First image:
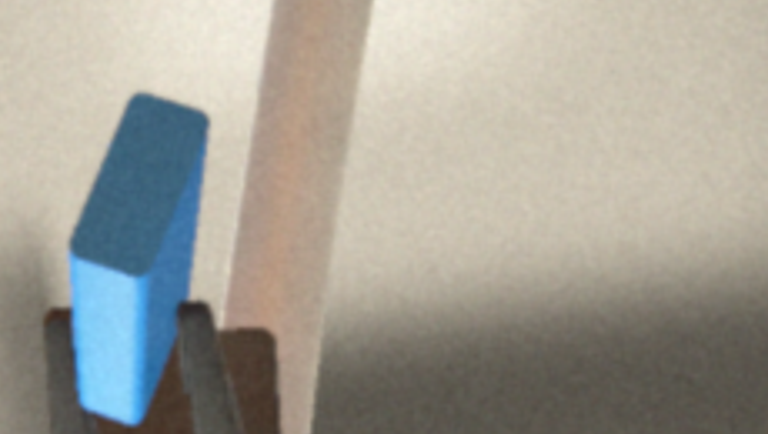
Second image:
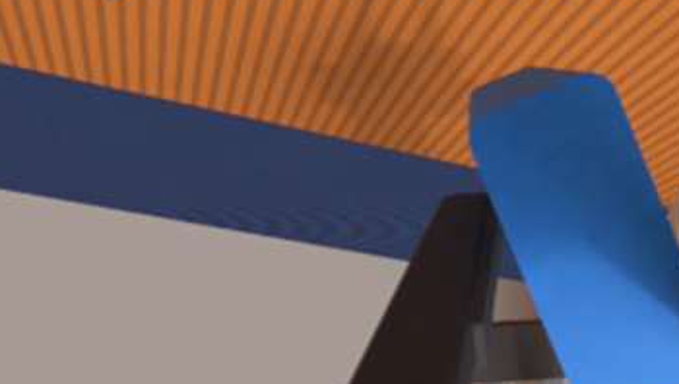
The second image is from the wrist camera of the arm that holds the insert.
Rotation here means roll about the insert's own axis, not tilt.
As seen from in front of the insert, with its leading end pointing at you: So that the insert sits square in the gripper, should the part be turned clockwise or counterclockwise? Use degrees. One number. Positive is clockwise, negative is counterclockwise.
-20

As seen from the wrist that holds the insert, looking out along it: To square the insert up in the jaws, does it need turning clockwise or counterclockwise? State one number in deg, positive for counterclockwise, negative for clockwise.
-20

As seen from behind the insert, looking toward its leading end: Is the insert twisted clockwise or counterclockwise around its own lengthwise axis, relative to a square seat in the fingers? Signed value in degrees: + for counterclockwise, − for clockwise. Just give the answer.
20
